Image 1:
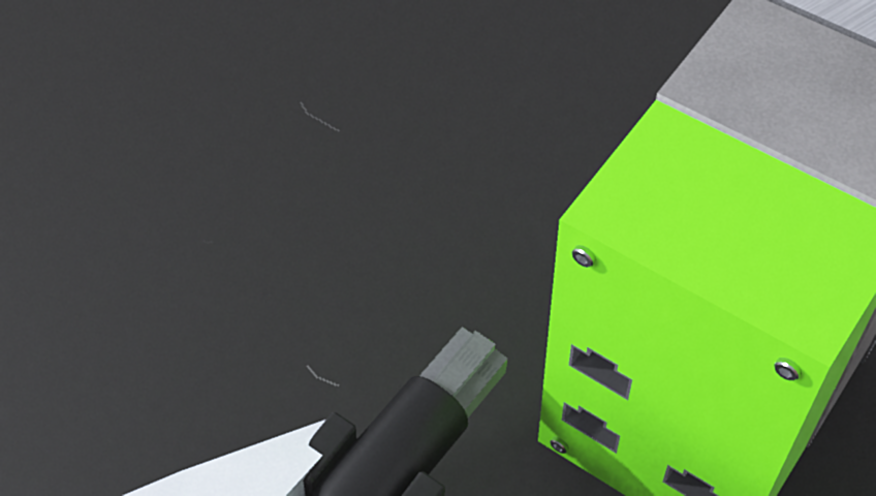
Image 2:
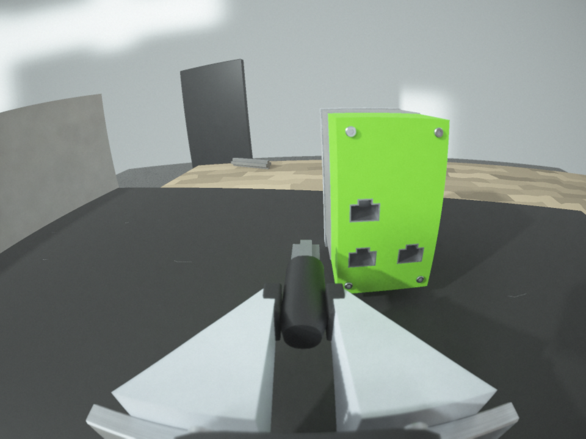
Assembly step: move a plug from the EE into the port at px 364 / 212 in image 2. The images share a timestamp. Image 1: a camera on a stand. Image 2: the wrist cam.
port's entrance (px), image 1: [599, 372]
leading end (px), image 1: [484, 349]
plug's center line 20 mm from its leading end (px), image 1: [424, 419]
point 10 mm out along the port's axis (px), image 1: [571, 411]
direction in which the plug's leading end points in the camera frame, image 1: [0.61, -0.66, 0.43]
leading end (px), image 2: [305, 250]
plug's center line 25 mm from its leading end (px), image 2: [304, 285]
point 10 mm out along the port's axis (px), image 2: [370, 222]
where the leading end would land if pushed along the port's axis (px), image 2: [305, 250]
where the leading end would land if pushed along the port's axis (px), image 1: [485, 347]
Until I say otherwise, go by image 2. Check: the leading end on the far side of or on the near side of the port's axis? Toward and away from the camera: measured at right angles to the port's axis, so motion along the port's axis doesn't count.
far side
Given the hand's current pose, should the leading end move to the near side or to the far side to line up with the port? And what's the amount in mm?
11 mm to the near side
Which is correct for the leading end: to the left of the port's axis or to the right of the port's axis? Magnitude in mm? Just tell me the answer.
29 mm left
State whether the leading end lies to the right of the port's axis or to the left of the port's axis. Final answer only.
left
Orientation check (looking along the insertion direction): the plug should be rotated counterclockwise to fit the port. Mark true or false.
True
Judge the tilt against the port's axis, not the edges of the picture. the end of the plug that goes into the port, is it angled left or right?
right
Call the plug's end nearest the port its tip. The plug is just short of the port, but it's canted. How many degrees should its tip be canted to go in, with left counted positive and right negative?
+2°
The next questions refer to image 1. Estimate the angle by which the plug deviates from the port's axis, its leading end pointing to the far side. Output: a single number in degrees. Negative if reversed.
-1
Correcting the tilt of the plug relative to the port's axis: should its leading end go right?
no
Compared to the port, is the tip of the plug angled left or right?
Right.
